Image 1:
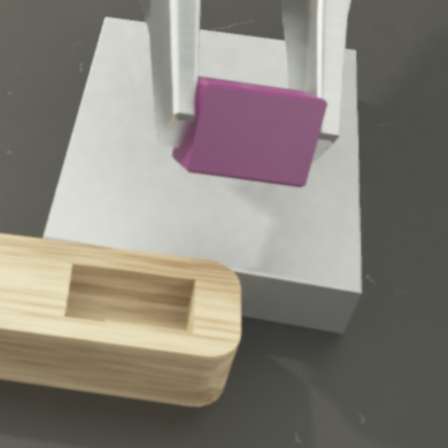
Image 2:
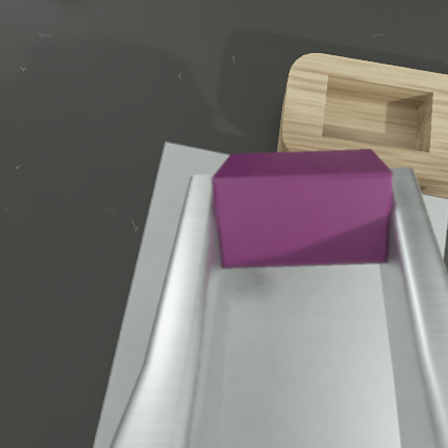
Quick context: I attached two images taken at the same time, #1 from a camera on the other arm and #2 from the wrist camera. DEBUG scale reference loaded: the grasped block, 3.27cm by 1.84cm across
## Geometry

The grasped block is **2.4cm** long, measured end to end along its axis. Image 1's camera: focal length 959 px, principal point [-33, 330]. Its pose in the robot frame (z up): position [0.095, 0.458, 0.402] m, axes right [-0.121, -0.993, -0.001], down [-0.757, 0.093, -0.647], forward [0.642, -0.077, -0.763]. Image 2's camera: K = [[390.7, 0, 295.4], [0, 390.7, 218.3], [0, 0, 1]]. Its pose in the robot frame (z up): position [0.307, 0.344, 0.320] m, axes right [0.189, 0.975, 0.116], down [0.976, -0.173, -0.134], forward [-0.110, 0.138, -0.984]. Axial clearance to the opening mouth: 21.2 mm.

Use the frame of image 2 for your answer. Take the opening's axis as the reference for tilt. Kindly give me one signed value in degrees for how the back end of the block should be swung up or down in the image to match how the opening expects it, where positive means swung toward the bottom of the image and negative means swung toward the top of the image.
-28.6°

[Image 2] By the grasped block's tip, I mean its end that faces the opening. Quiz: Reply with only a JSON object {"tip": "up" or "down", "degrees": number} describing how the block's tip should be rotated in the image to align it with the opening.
{"tip": "down", "degrees": 28.6}

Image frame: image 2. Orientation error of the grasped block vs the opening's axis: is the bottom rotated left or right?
Right

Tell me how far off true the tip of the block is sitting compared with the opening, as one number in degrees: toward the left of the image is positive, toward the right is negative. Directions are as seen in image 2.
-6.1°

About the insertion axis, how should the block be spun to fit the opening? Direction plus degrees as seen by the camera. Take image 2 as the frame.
CW 10.1°

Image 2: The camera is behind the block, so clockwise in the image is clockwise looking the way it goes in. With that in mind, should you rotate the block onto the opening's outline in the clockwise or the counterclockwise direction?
Rotate it in the clockwise direction.

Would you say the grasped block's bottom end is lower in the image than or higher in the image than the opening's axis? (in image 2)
Lower

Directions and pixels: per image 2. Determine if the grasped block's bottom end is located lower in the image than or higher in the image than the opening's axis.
Lower
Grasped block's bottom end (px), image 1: [235, 173]
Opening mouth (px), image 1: [130, 297]
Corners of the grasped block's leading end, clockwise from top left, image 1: [174, 159], [280, 174], [300, 187], [188, 172]
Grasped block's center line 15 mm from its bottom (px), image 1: [249, 118]
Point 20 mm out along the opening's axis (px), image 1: [140, 245]
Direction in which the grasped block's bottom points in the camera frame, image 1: [-0.14, 0.92, 0.36]
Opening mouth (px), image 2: [379, 114]
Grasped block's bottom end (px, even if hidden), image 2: [301, 188]
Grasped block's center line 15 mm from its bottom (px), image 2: [302, 209]
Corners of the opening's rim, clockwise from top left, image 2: [328, 75], [433, 92], [429, 152], [321, 136]
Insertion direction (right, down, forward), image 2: [-0.12, 0.13, 0.98]
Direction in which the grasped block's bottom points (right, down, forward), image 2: [0.00, -0.36, 0.93]
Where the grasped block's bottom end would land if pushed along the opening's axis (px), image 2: [292, 203]
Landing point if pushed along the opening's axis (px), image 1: [220, 229]

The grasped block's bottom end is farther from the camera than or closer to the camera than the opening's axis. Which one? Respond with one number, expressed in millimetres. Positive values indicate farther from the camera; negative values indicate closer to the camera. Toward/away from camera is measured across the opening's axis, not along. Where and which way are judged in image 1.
34.6
